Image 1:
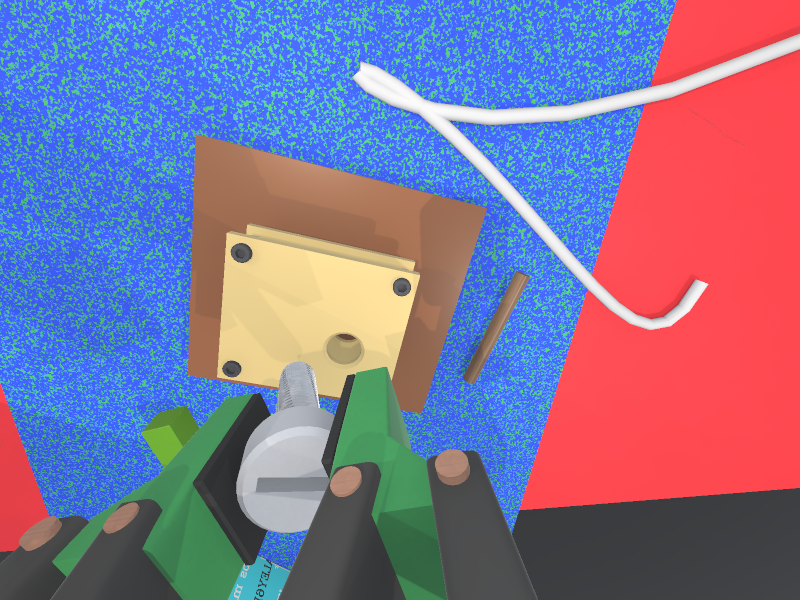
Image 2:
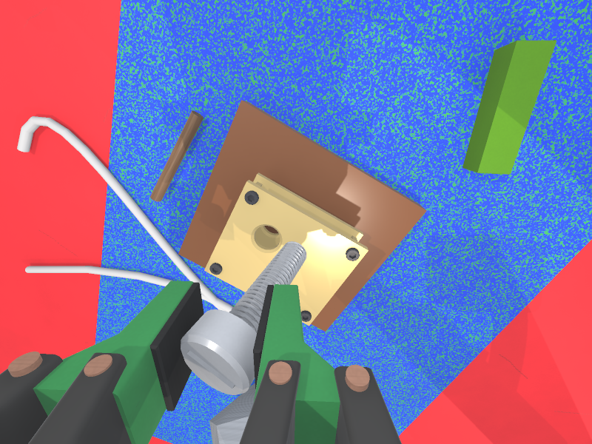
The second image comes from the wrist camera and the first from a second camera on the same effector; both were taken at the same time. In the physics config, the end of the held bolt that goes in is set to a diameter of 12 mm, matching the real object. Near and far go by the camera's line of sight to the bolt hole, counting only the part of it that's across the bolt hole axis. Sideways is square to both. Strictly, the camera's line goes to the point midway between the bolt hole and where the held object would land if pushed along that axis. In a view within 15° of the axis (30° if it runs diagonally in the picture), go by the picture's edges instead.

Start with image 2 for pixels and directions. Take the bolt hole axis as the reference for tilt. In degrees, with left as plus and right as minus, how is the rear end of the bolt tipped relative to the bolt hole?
+13°
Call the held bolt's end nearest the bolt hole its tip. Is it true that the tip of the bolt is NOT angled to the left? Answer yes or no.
yes
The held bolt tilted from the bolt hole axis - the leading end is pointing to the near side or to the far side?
near side
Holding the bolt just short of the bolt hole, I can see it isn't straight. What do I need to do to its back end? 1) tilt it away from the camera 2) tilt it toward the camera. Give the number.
2
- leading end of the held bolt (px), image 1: (297, 376)
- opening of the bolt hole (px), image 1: (343, 351)
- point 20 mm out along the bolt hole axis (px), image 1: (337, 381)
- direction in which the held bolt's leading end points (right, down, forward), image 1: [-0.29, -0.15, 0.95]
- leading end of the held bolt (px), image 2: (295, 251)
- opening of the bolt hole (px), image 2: (266, 239)
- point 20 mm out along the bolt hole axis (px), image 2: (255, 259)
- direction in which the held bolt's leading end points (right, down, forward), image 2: [0.39, -0.45, 0.80]
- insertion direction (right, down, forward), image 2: [0.12, -0.37, 0.92]
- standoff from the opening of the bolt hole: 0.0109 m
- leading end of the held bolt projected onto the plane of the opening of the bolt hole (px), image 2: (297, 241)
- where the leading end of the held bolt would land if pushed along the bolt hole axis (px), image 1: (304, 360)
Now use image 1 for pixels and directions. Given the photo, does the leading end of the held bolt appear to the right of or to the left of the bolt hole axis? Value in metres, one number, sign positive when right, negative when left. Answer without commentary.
-0.0132
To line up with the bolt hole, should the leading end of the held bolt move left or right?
right
